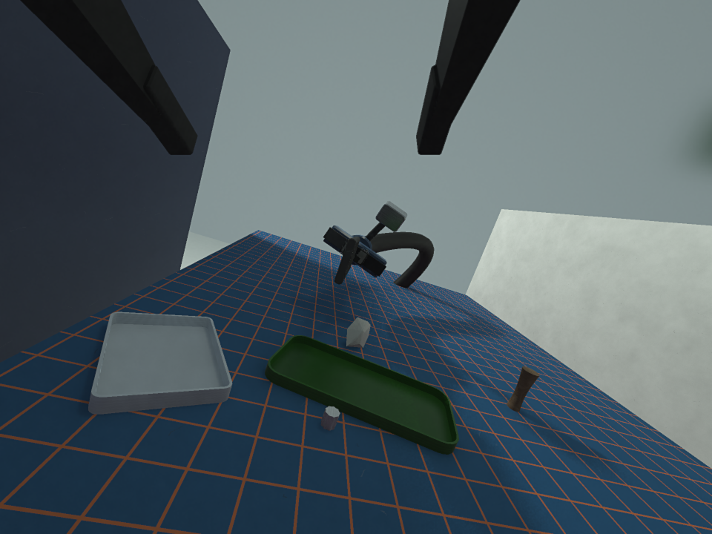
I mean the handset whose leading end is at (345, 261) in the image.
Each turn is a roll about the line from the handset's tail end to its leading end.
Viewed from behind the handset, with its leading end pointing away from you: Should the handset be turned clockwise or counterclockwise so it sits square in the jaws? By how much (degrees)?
counterclockwise, 16.0°

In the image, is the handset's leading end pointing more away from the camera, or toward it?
toward
